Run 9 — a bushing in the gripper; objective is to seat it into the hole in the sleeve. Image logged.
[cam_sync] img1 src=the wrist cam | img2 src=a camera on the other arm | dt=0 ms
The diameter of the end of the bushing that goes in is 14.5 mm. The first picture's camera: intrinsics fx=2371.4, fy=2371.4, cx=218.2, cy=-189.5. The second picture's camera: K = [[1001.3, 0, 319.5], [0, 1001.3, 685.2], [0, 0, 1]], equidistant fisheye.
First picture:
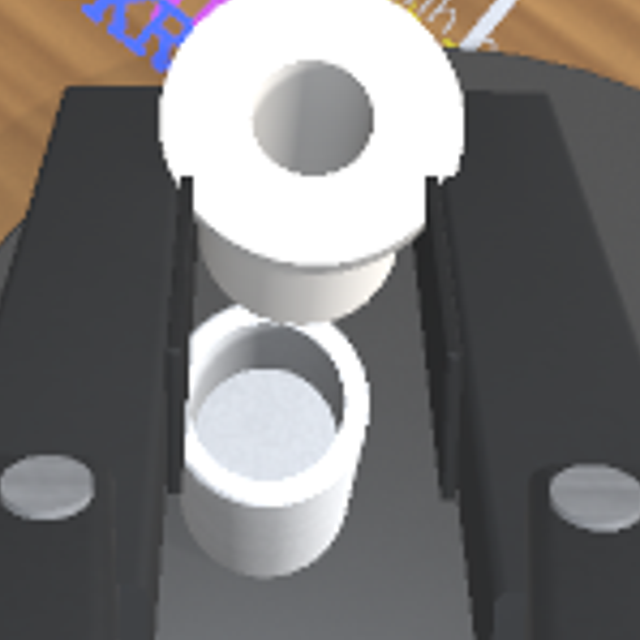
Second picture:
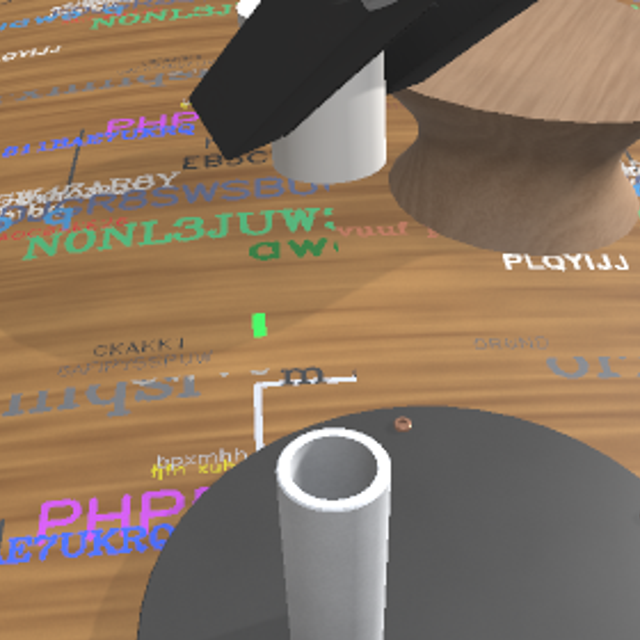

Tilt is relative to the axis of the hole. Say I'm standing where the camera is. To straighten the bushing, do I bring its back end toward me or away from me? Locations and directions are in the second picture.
Toward

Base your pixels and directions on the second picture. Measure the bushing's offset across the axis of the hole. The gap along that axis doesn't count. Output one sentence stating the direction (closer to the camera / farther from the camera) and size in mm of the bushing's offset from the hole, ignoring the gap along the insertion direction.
The bushing is 3 mm farther from the camera.
